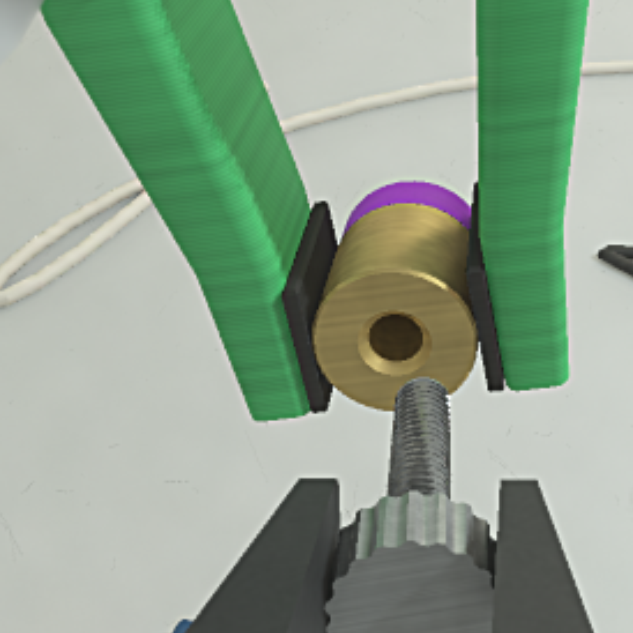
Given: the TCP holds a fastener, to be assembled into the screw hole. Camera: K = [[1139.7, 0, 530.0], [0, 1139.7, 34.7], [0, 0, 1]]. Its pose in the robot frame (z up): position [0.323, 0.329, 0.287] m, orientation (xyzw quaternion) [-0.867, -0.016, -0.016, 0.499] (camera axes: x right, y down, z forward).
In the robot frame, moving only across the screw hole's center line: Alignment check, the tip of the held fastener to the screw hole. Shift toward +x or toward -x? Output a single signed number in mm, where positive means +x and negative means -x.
-4.8
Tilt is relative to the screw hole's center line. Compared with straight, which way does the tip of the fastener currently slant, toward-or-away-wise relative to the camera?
Away from the camera
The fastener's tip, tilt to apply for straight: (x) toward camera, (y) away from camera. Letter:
x
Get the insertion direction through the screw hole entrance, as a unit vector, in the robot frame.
[0.00, 0.98, -0.20]
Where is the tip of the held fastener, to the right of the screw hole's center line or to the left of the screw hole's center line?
Right
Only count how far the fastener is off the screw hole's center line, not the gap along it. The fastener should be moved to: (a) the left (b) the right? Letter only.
a
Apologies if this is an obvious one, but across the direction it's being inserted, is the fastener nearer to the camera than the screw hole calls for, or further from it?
nearer
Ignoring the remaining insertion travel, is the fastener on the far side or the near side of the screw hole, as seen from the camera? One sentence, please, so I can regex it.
It is on the near side.
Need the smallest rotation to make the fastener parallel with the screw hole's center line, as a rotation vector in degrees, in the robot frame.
[1, -1, -4]
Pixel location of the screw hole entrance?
[394, 343]
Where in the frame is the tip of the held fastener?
[422, 400]
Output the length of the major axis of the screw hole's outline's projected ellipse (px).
55 px
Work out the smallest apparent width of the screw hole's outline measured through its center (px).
47 px
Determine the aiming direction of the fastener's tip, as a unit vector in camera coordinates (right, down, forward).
[-0.07, -0.29, 0.95]
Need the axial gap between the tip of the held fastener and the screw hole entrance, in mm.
16.2 mm
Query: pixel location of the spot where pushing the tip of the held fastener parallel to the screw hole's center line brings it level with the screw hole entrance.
[435, 316]
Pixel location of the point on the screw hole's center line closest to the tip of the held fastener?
[377, 430]
